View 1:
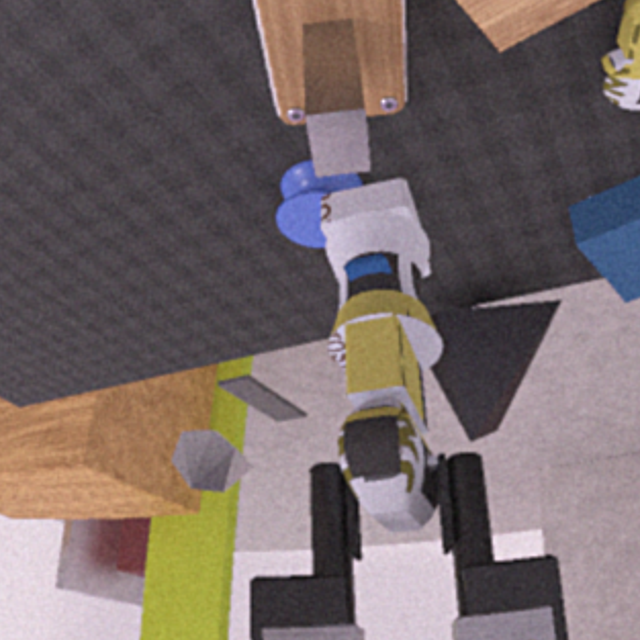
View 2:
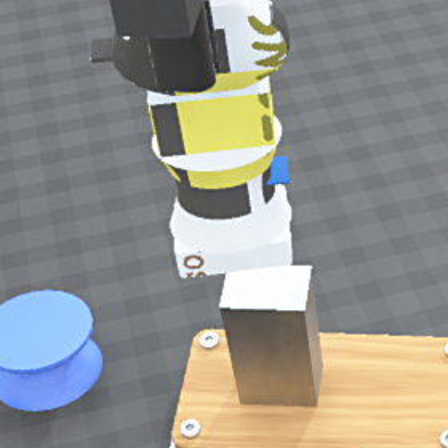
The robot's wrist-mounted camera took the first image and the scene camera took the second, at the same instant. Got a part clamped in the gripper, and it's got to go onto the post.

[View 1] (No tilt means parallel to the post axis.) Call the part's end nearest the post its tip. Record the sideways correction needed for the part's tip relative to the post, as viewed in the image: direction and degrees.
Left, 2°
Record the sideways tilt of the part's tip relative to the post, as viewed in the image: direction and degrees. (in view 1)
Right, 2°
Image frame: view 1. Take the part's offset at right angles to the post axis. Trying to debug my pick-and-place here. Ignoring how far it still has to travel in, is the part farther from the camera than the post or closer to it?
Farther
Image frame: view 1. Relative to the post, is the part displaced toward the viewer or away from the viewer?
Away from the viewer
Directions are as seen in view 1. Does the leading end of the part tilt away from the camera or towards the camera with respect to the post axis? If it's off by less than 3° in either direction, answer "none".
none
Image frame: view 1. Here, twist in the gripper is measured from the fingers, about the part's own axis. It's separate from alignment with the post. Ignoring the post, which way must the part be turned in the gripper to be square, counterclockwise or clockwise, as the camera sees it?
It must be turned clockwise in the gripper.
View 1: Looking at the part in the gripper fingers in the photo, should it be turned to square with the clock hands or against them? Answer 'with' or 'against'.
with
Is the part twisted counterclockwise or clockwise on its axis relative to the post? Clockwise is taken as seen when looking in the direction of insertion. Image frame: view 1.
counterclockwise
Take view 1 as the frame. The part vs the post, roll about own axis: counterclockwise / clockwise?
counterclockwise
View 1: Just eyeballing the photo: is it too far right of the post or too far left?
It's too far right.
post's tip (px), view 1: (339, 144)
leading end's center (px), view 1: (376, 222)
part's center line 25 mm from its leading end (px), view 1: (382, 308)
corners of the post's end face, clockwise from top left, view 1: (305, 116), (365, 109), (370, 170), (315, 177)
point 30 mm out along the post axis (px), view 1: (347, 230)
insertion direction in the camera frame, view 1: [-0.11, -0.86, 0.49]
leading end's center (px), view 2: (235, 243)
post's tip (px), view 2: (265, 286)
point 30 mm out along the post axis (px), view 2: (253, 210)
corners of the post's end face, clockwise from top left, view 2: (228, 263), (311, 266), (304, 310), (219, 307)
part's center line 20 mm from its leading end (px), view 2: (225, 185)
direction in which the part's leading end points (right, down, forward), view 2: [0.03, 0.72, 0.69]
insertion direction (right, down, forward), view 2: [0.03, 0.69, 0.72]
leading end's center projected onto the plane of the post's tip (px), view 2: (246, 306)
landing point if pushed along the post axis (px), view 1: (367, 152)
